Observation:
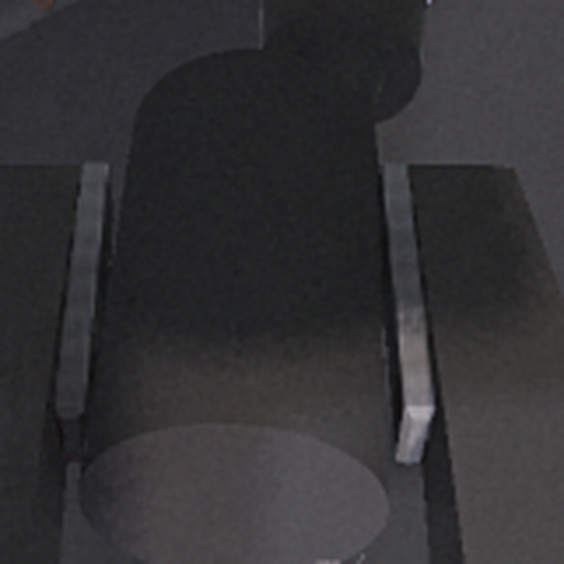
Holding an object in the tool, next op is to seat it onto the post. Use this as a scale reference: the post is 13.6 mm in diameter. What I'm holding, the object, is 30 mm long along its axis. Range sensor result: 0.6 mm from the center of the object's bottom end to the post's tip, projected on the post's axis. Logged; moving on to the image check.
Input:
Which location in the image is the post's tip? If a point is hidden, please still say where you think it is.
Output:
(335, 145)

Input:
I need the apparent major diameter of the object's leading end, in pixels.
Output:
243 px

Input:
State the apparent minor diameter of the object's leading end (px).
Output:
177 px

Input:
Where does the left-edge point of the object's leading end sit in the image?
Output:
(133, 133)

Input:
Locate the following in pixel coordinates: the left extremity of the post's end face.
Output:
(306, 142)

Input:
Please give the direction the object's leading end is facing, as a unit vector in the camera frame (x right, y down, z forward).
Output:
[0.05, -0.70, 0.72]

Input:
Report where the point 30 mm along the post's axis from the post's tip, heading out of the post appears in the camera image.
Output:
(309, 526)

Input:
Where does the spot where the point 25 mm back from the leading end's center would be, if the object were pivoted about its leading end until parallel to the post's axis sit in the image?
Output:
(217, 448)

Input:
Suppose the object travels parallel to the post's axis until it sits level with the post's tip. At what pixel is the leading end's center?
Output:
(255, 135)

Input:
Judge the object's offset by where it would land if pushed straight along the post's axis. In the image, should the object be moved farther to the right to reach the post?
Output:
Yes

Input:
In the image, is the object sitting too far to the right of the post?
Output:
No

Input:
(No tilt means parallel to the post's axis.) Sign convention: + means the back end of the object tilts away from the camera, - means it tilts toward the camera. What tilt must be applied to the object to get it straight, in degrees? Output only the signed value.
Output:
+1.9

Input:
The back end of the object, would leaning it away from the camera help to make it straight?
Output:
Yes

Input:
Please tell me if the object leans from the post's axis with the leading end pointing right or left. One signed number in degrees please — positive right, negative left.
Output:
-2.5

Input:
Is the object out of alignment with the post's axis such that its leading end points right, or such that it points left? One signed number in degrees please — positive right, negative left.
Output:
-2.5
